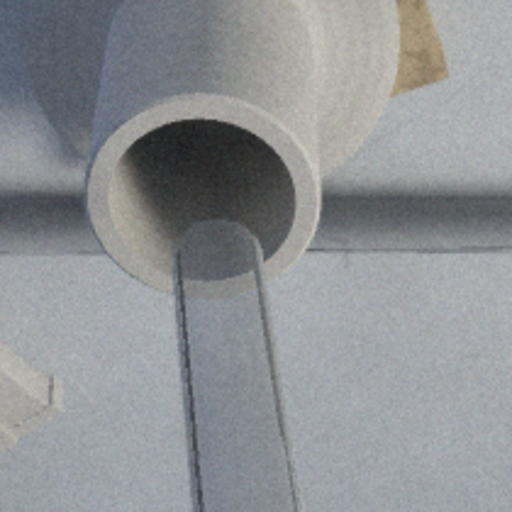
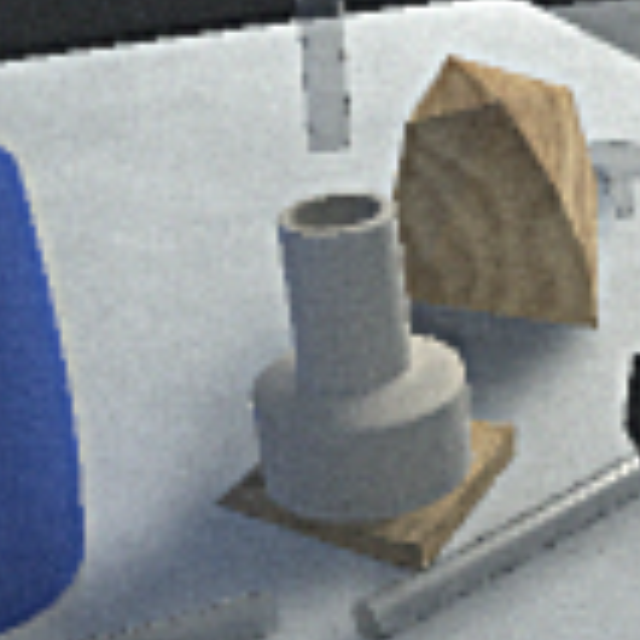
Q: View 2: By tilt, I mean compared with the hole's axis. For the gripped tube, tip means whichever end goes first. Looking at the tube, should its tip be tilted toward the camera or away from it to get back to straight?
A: away
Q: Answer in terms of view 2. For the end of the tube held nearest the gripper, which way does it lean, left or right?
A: right
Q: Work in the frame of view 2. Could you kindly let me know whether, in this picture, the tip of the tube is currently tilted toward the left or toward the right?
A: The tip is tilted toward the left.
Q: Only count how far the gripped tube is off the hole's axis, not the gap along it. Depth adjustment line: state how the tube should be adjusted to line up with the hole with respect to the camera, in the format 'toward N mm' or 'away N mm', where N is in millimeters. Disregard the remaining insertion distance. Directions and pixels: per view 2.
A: toward 2 mm
